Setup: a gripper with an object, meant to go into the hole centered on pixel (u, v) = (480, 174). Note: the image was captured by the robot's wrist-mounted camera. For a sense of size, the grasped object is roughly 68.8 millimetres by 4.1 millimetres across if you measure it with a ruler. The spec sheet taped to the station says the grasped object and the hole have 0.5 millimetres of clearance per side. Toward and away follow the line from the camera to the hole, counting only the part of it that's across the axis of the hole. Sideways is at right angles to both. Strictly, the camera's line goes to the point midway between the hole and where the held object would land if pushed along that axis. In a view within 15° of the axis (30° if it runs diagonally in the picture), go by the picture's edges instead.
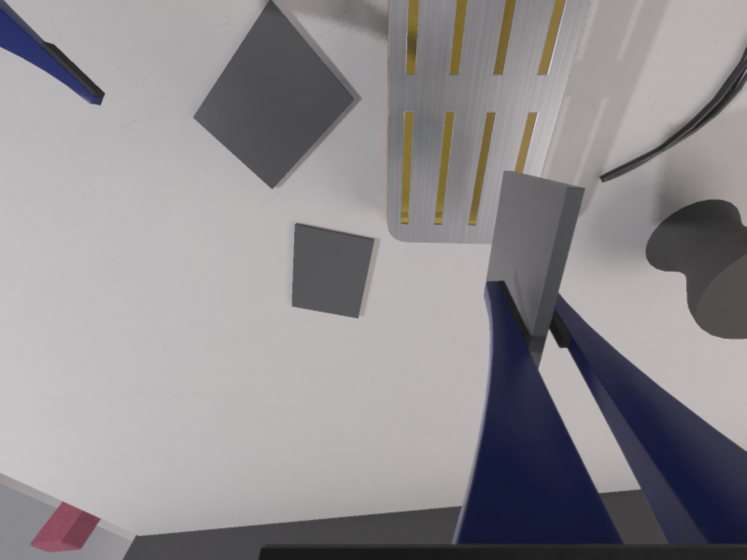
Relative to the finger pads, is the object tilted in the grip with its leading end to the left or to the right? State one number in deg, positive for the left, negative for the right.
-11.2

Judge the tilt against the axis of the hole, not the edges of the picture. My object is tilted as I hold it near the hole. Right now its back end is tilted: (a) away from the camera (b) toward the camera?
b

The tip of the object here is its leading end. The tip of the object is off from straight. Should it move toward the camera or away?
toward

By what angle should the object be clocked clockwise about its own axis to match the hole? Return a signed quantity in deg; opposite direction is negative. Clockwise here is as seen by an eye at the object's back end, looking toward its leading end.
0.0

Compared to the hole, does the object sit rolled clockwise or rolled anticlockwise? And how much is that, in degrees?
0.0°

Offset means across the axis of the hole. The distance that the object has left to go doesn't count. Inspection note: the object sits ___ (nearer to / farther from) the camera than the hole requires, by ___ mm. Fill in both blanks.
Farther from, 16.3 mm

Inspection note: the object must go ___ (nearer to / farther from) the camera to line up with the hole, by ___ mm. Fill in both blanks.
Nearer to, 16.3 mm

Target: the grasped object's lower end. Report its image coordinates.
(496,238)

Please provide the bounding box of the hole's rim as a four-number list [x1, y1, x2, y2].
[468, 112, 496, 225]

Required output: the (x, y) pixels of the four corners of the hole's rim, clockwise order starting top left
(487,112), (496,112), (475,225), (468,224)

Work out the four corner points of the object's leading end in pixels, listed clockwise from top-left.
(503,170), (512,170), (490,296), (483,295)

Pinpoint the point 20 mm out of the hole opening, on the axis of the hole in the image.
(487,184)

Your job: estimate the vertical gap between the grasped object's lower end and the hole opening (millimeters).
50.1 mm

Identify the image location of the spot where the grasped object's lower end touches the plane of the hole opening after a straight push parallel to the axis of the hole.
(478,203)
